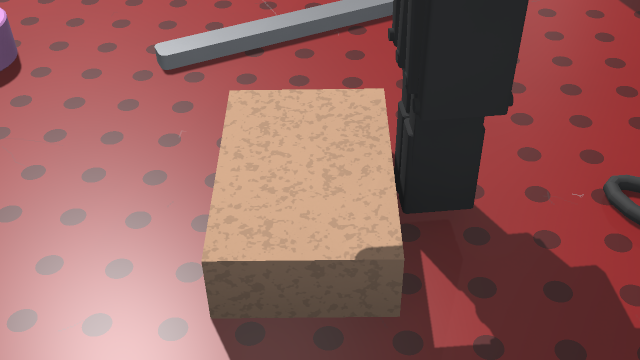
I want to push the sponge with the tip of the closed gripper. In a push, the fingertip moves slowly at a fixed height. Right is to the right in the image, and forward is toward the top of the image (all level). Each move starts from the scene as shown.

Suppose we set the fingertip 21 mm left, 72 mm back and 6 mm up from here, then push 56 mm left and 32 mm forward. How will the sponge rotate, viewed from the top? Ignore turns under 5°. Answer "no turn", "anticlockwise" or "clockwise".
clockwise

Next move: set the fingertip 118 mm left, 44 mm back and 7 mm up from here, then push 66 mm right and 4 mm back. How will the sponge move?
It slides, and turns counterclockwise by about 30° (seen from above).

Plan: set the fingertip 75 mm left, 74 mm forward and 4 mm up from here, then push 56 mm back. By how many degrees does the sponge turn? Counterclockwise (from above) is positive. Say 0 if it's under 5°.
16

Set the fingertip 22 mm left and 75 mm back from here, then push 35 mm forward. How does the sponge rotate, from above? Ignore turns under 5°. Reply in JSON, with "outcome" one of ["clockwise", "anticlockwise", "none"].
{"outcome": "anticlockwise"}

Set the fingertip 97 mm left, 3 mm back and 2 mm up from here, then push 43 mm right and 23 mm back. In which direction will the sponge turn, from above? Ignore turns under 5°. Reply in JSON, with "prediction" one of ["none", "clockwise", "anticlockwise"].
{"prediction": "anticlockwise"}
